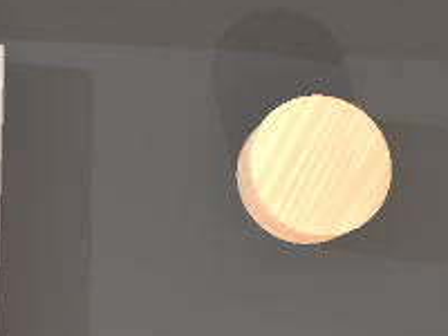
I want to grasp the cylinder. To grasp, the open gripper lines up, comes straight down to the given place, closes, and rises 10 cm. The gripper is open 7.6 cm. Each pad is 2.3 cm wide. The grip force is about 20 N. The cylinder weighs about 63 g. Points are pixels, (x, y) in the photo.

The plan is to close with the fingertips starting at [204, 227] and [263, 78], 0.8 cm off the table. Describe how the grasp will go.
It slips out as the fingers close.
